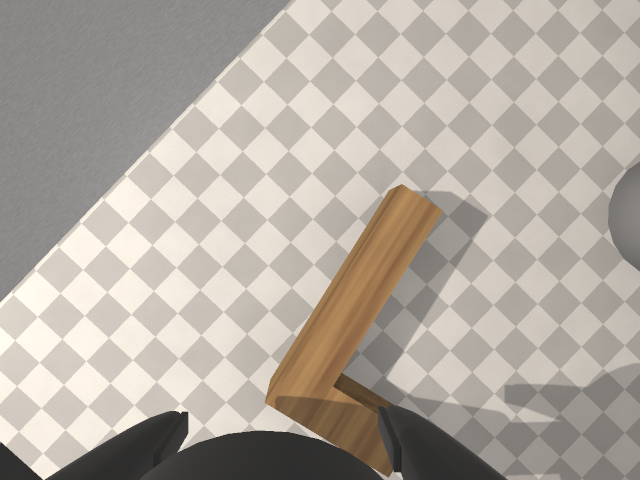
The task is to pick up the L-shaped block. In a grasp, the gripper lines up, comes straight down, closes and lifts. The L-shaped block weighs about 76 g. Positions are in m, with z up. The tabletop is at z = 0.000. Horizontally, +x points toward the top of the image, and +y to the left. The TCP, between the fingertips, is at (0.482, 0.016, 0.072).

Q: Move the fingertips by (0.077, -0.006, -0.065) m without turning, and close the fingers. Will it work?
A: No.
